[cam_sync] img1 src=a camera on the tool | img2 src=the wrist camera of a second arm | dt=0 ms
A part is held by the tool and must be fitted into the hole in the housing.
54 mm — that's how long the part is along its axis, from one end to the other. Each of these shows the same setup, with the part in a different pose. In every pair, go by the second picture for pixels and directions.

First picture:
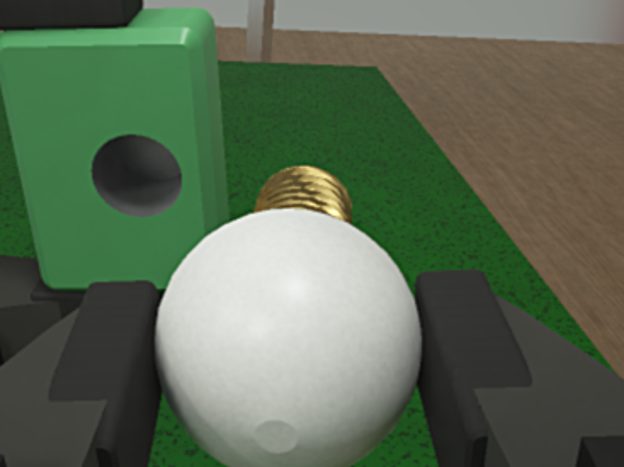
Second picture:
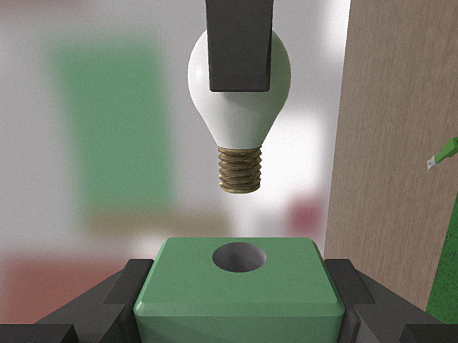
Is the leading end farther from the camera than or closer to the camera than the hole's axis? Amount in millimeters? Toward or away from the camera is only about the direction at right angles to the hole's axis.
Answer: 32.4 mm farther
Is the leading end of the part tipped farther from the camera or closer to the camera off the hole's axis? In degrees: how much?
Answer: 1.7° farther

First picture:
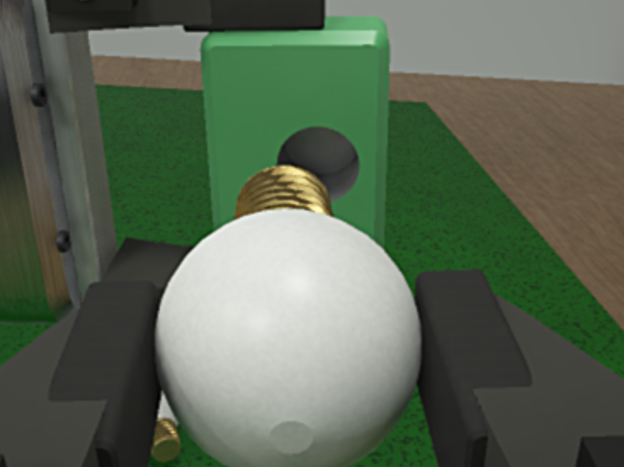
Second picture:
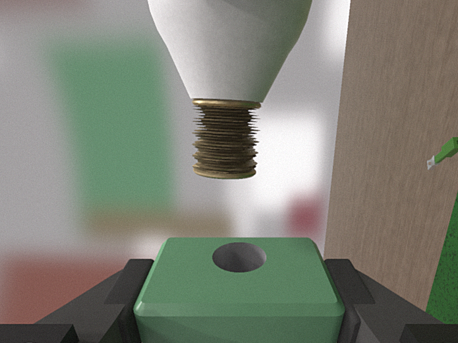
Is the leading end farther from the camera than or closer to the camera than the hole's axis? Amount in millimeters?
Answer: 4.4 mm closer
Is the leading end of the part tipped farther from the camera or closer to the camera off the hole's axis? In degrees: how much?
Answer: 6.4° closer

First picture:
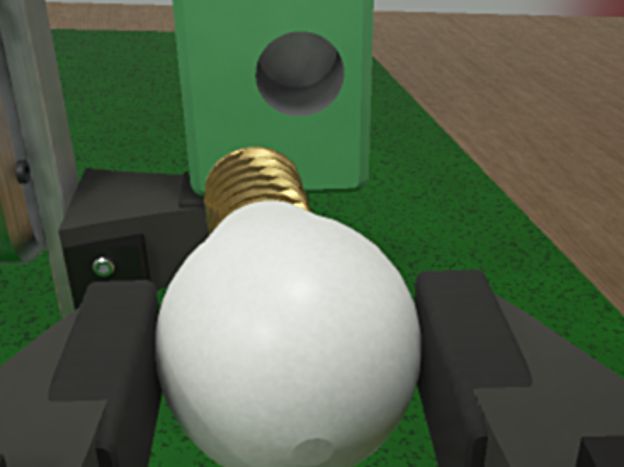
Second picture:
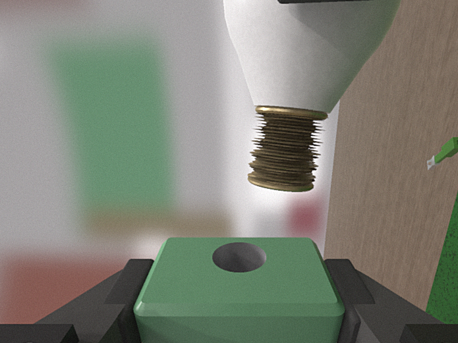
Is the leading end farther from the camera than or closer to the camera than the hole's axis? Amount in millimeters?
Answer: 8.7 mm closer
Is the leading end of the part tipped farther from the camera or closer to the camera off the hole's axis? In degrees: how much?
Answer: 8.4° closer

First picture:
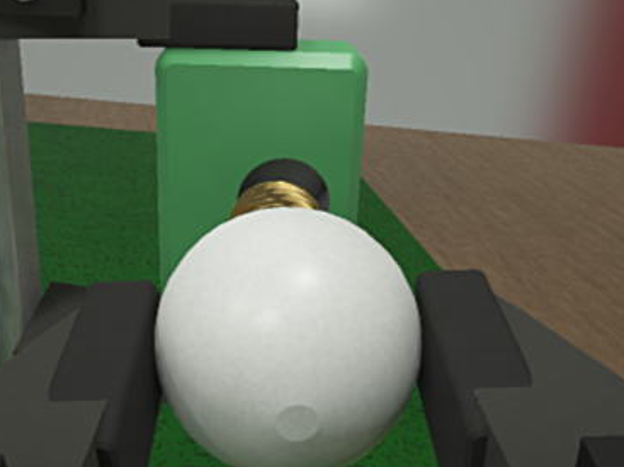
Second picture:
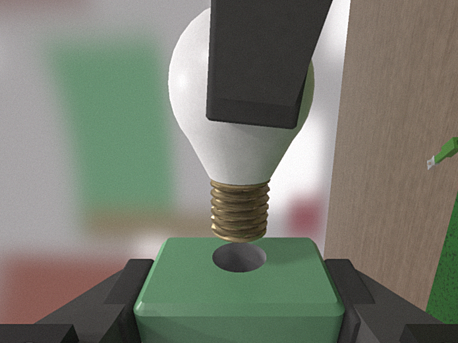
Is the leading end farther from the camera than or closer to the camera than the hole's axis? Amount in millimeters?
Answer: 1.7 mm closer
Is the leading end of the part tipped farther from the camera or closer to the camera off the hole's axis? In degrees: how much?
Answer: 1.9° closer

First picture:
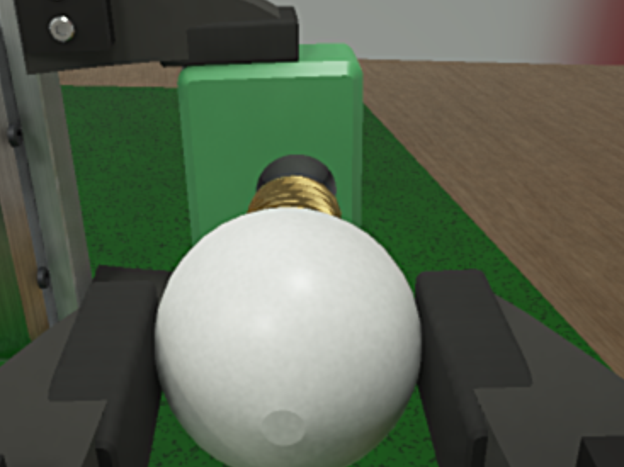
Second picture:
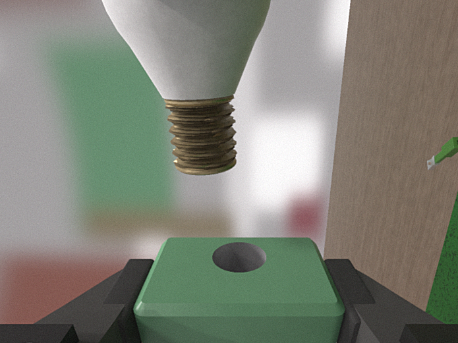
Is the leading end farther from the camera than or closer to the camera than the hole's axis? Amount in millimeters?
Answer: 0.7 mm closer
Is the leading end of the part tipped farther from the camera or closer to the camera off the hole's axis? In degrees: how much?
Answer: 2.6° farther
